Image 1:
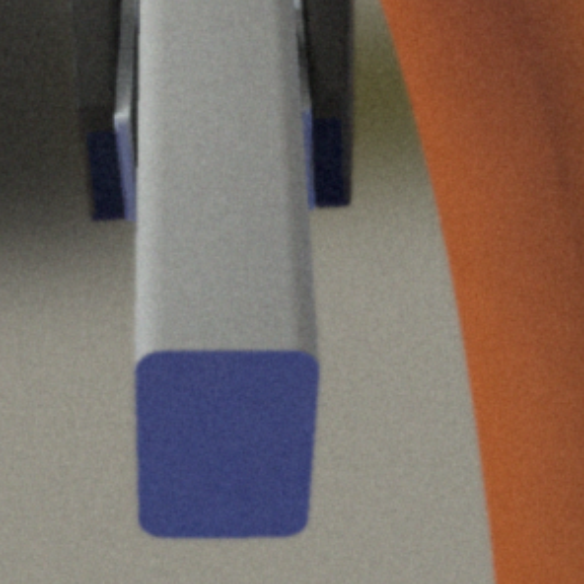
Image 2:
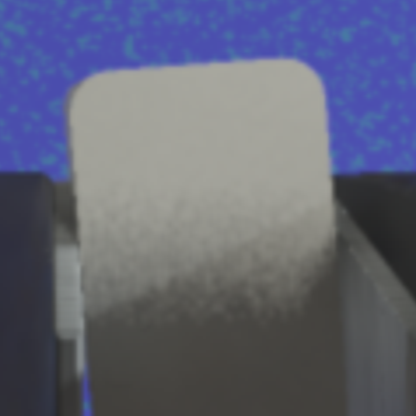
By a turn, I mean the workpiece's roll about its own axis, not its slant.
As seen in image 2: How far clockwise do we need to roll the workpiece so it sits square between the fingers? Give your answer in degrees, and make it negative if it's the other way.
4
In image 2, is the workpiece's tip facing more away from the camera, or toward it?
away
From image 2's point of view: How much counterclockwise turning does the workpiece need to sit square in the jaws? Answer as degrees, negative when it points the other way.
-4
